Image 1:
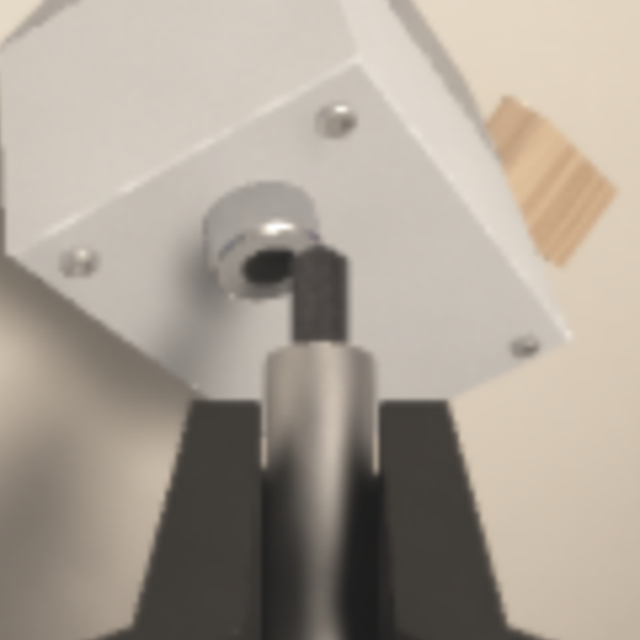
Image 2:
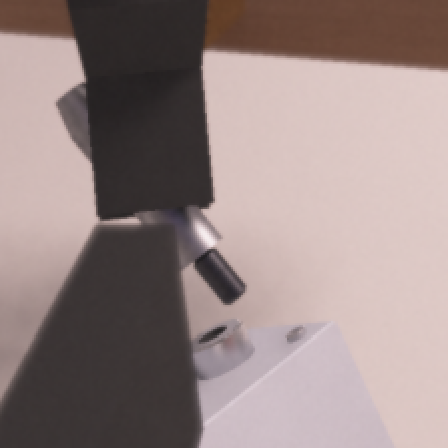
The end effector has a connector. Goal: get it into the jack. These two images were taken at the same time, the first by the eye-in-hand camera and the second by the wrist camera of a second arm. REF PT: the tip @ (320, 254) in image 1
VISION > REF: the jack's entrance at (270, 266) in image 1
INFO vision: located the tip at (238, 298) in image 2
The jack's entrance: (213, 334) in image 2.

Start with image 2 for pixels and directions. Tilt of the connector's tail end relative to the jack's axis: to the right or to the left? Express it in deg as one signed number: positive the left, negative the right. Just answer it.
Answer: 13
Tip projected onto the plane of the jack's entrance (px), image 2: (249, 321)

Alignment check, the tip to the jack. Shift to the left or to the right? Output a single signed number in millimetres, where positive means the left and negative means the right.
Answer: 7.1
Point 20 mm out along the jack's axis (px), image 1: (310, 433)

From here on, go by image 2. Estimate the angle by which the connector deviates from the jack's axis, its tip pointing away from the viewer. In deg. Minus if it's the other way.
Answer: -12

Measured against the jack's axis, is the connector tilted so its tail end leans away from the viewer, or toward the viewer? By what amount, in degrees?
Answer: Away, 12 degrees
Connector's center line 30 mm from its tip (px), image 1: (320, 567)
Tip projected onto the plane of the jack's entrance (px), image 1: (309, 215)
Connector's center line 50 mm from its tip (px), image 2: (73, 98)
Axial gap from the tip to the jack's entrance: 5.0 mm
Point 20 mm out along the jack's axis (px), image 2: (168, 243)

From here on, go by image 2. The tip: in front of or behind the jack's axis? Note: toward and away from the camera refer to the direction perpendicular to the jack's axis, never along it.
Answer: In front
